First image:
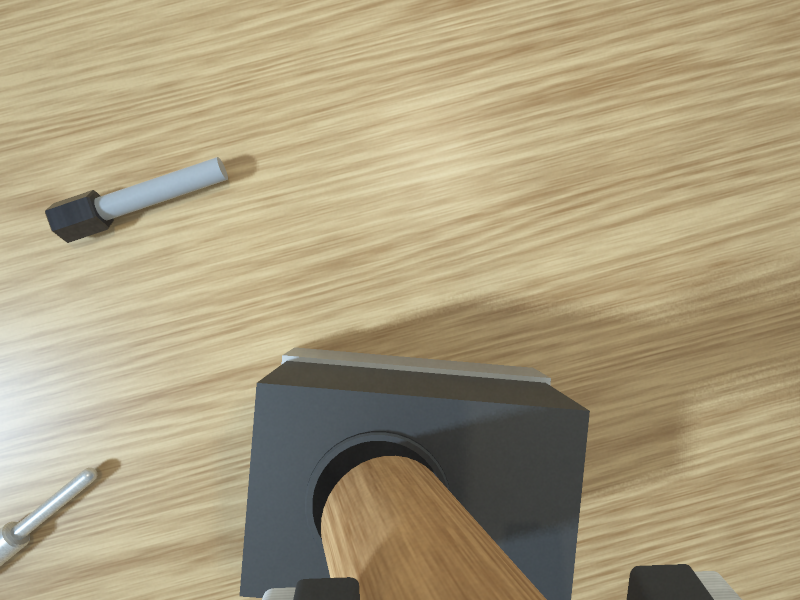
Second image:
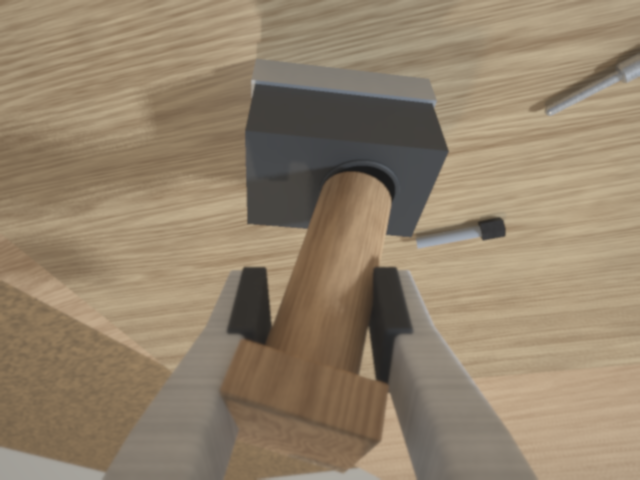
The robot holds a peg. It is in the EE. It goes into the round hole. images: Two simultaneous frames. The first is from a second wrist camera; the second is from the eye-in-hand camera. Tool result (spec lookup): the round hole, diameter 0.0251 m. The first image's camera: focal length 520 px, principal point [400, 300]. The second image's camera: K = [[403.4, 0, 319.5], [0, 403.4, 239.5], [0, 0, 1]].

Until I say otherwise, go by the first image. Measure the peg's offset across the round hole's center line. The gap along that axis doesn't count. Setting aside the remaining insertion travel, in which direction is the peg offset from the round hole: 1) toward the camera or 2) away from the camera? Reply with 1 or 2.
2
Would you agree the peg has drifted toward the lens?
No
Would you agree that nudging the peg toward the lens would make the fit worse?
No
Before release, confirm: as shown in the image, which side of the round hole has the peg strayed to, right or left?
Right
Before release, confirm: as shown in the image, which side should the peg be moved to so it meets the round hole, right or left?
Left
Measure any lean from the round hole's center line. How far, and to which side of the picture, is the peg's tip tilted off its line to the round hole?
14° to the left
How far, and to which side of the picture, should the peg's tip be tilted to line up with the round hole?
14° to the right
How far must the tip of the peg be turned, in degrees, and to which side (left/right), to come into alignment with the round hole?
14 degrees, right
